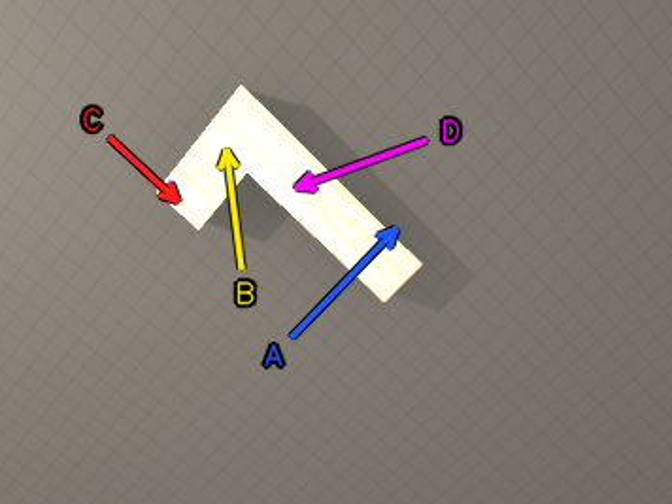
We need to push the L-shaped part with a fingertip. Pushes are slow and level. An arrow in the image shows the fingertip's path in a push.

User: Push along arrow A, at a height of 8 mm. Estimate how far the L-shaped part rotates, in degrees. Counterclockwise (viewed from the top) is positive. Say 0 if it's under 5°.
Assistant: 30
